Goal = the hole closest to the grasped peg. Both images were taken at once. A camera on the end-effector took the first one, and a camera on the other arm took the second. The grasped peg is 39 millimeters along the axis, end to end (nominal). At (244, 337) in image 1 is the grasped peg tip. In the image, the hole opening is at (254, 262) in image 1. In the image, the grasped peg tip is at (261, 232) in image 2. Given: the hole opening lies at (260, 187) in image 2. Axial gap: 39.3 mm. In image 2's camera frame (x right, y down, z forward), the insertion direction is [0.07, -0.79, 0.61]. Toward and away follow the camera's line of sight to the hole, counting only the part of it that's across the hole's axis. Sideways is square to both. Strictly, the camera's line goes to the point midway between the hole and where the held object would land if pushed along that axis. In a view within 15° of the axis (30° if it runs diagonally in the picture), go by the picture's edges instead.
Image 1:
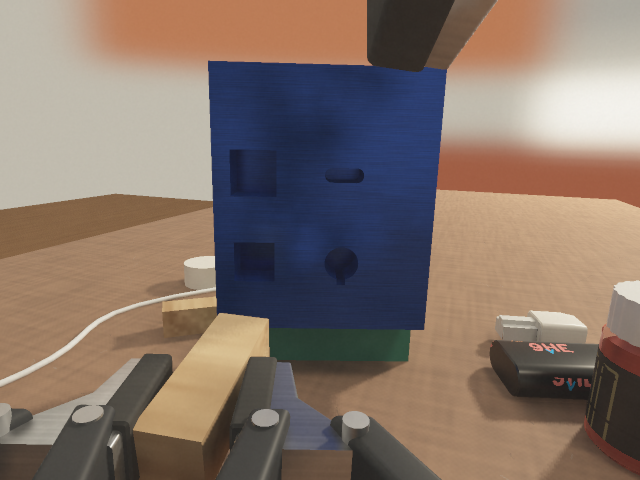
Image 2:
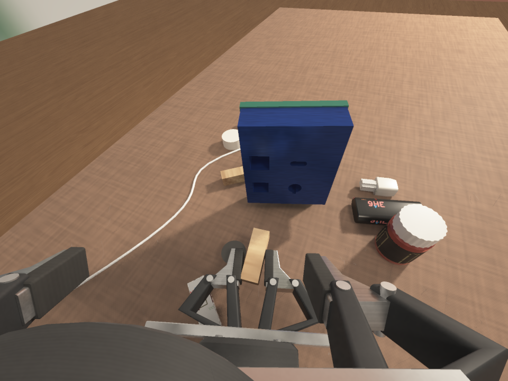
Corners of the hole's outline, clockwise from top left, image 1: (233, 242), (274, 243), (274, 281), (234, 281)
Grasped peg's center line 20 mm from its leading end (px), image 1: (213, 390)
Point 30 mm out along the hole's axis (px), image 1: (240, 292)
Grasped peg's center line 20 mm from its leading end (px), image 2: (255, 256)
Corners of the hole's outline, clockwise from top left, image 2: (252, 182), (268, 182), (268, 192), (253, 192)
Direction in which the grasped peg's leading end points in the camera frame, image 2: [0.25, -0.85, 0.47]
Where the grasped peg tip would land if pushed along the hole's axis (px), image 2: (263, 193)
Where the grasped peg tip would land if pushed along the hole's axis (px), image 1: (262, 286)
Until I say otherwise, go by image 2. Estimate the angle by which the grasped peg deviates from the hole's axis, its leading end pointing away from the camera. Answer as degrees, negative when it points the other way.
-8.6
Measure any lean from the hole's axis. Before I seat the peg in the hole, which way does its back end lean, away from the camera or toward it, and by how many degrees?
Away from the camera, by 8.6 degrees.
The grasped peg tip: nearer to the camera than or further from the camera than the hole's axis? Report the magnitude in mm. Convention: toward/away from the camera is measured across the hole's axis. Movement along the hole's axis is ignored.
8.6 mm further
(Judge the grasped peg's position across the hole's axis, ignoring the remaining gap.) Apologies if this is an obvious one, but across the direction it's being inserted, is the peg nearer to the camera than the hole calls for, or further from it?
further
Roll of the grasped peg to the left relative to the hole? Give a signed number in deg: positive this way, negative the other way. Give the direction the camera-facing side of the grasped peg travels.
-1.1
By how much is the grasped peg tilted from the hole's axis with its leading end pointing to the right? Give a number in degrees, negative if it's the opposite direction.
10.5
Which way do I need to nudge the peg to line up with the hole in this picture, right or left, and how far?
Left, 3.1 mm
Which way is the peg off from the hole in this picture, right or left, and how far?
Right, 3.1 mm
